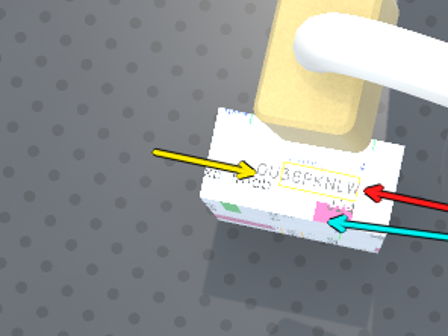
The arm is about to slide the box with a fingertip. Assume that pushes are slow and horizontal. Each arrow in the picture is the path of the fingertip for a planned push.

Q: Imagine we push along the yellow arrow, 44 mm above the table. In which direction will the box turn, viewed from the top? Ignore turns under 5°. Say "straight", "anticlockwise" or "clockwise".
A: straight
